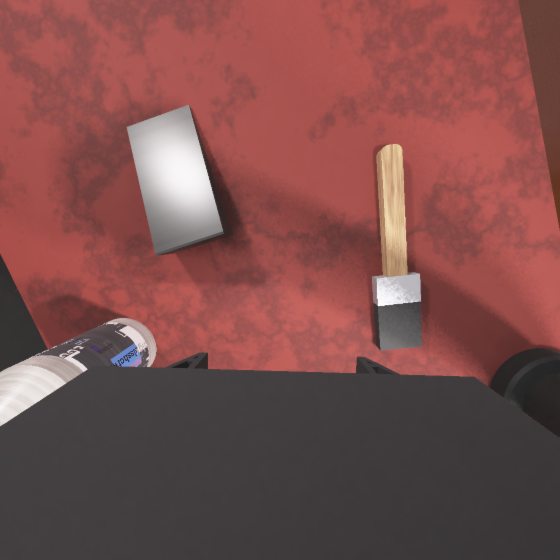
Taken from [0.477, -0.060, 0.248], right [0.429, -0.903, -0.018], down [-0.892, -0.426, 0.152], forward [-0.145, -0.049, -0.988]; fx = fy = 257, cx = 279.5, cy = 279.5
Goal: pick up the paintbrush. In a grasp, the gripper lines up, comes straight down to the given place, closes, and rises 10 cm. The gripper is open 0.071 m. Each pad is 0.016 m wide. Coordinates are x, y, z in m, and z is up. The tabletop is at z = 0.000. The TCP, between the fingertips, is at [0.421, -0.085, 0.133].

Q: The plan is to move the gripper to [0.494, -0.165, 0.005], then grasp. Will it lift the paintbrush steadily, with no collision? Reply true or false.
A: true

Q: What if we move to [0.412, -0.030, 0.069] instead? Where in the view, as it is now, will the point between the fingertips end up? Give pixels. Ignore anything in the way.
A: [209, 304]

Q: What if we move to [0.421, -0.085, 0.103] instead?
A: [282, 345]

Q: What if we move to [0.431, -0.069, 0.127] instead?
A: [262, 333]

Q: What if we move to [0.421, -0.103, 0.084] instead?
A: [307, 344]
